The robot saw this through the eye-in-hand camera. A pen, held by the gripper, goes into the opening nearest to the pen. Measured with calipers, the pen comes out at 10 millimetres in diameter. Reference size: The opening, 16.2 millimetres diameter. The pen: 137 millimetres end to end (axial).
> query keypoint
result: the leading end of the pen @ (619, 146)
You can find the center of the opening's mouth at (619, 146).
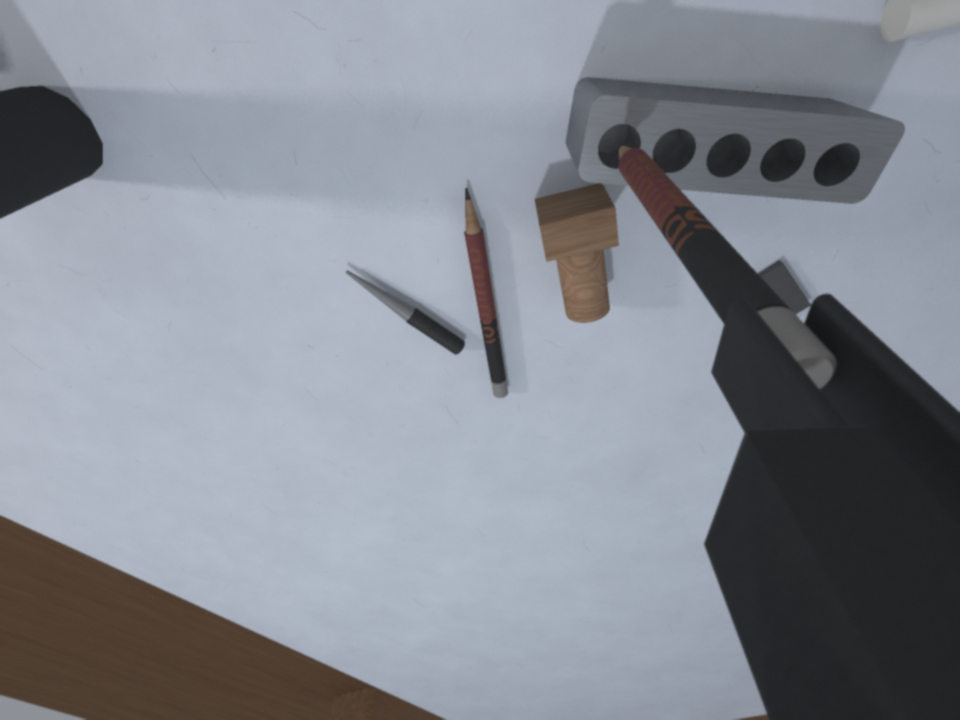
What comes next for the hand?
It's lined up and straight, so push it straight in.
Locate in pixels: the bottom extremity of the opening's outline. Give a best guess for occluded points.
(615, 168)
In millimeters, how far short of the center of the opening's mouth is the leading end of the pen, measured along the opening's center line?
1.0 mm
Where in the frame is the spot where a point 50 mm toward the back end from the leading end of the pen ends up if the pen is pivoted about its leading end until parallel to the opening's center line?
(654, 190)
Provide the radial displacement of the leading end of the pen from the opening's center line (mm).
0.4 mm
